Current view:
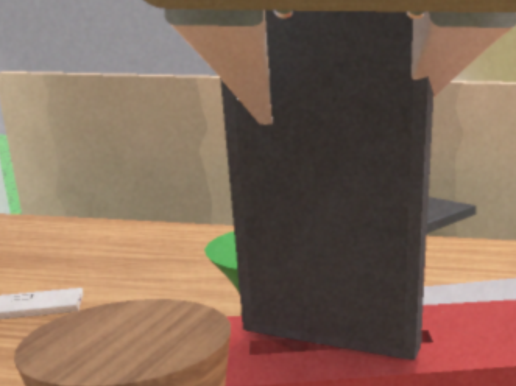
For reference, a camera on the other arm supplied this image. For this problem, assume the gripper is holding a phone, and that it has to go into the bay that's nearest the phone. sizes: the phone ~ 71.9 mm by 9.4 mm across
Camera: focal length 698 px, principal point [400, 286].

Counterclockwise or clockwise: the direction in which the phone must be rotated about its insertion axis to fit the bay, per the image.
counterclockwise

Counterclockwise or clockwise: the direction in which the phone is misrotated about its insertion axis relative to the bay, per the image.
clockwise

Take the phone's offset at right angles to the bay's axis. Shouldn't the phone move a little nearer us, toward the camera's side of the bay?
No

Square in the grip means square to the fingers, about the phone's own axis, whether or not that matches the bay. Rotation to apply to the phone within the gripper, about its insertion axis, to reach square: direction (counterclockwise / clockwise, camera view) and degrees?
counterclockwise, 24.9°

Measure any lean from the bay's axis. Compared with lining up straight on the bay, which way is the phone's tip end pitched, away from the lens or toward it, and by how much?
Away from the lens, 2.6°

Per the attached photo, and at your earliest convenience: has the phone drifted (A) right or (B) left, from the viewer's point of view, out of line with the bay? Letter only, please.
B

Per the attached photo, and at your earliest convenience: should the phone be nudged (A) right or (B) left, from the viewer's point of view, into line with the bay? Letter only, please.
A

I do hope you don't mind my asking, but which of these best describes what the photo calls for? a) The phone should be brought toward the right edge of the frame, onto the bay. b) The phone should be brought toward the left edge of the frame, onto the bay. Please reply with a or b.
a
